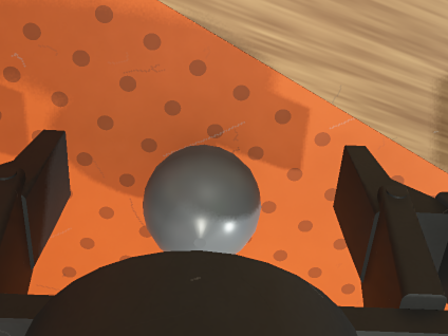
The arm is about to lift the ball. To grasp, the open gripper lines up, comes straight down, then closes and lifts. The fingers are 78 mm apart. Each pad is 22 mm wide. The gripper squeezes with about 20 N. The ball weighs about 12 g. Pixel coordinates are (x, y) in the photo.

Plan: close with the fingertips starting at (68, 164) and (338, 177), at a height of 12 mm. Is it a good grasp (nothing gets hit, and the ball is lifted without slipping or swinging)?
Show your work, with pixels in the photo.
Way in: clear.
The fingers overlap it by 21 mm from their tips.
Width at the pads: 33 mm
Once gripped, the pads press on it head-on.
Weight: about 12 g
Center of mass: (202, 203), 8 mm horizontally from the middle of where it's gripped
The pads can hold that.
Answer: Yes.
